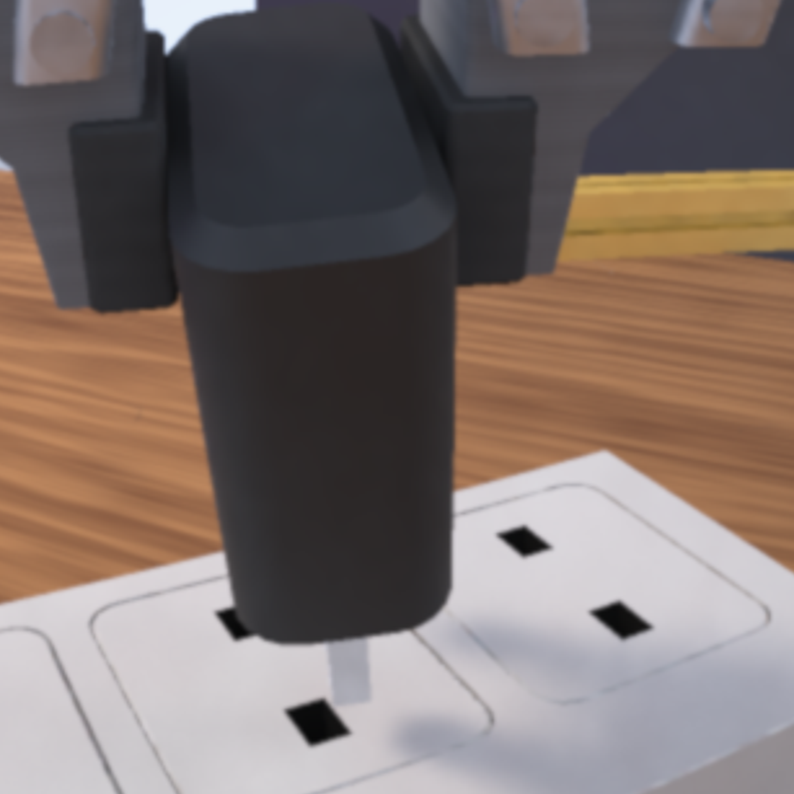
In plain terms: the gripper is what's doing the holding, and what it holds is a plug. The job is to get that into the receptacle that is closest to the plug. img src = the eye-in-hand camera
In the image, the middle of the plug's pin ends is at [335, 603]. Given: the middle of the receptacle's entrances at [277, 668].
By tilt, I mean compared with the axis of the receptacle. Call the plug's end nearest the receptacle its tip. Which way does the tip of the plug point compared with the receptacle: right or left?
Right
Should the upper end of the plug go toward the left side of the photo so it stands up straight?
No
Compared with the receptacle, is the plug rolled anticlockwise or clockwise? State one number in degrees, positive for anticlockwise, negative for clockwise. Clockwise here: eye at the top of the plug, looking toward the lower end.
-19
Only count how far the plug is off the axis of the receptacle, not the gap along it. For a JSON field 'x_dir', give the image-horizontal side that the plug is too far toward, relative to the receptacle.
right
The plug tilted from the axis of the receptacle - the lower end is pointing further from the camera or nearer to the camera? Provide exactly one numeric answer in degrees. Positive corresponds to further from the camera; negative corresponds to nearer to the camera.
18
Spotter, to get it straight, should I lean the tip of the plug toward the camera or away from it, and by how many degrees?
Toward the camera, 18°
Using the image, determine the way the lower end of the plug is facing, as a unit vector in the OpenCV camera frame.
[0.05, 0.78, 0.63]
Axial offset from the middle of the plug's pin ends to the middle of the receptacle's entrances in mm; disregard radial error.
8.7 mm
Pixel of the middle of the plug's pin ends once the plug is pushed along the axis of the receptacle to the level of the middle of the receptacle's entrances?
[338, 665]
